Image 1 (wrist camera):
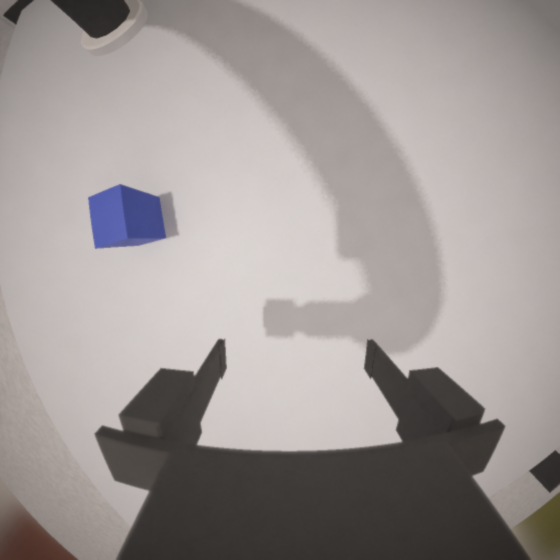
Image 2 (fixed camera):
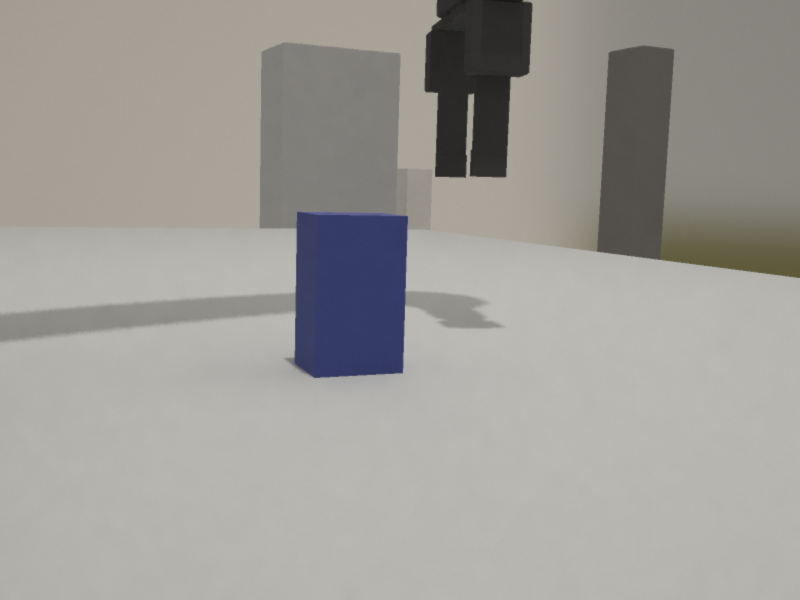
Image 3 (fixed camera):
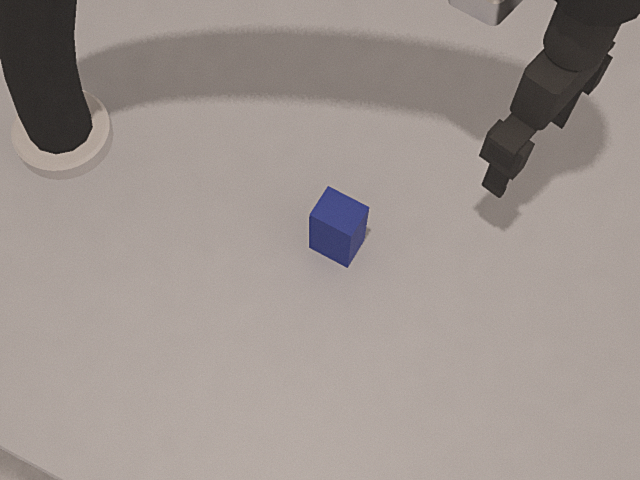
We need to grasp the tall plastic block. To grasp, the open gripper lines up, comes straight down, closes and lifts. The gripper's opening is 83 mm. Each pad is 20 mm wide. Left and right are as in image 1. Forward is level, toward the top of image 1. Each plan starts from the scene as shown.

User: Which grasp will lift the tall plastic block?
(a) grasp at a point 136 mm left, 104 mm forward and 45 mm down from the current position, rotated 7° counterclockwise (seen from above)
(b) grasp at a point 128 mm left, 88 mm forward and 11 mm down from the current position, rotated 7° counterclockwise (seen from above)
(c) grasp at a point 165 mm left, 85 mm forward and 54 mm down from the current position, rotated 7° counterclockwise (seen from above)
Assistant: (a)

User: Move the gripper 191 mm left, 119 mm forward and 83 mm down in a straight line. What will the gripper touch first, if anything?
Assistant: The tall plastic block

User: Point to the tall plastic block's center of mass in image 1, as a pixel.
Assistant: [129, 219]
